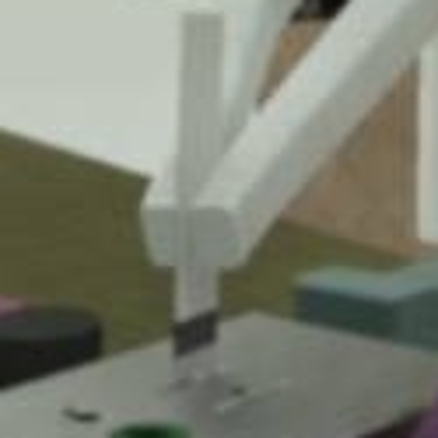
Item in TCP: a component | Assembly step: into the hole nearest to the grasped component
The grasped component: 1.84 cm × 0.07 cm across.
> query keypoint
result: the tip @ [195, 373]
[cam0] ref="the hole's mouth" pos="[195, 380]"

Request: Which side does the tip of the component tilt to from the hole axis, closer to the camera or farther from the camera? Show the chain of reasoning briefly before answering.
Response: If it were straight, the component would be seen about 73° from end-on
It's seen about 79° from end-on
Its back end leans 79 - 73 = 6° farther from the camera, so its tip points closer to the camera
=> closer
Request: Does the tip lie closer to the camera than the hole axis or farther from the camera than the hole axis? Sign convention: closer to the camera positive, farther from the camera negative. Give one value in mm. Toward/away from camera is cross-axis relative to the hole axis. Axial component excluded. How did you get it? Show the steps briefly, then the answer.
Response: Tip at [195, 373], hole at [195, 380]
Gap along the axis ≈ 1.2 mm
Pushed straight in, it lands at [195, 380]
Its miss has a component of 0.2 px closer to the camera
Scale that way ≈ 1.78 px/mm
Offset = 0.2 / 1.78 = 0.1 mm
=> +0.1
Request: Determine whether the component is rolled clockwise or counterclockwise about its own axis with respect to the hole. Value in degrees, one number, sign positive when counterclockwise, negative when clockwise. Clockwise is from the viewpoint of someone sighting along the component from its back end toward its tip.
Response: +20
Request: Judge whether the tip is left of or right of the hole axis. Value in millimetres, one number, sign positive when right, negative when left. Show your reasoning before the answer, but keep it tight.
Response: Tip at [195, 373], hole at [195, 380]
Gap along the axis ≈ 1.2 mm
Pushed straight in, it lands at [195, 380]
Its miss has a component of 0.4 px right
Scale that way ≈ 5.98 px/mm
Offset = 0.4 / 5.98 = 0.1 mm
=> +0.1
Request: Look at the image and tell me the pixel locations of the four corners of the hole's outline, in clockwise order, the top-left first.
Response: [154, 392], [229, 367], [234, 368], [159, 394]
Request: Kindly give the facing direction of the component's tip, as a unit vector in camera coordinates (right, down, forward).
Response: [-0.02, 0.97, 0.23]
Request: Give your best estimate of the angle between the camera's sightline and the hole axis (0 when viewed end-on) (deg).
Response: 73
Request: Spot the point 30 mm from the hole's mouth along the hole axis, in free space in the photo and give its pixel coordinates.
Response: [193, 202]
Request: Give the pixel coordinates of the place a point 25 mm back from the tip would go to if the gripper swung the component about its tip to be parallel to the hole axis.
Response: [194, 226]
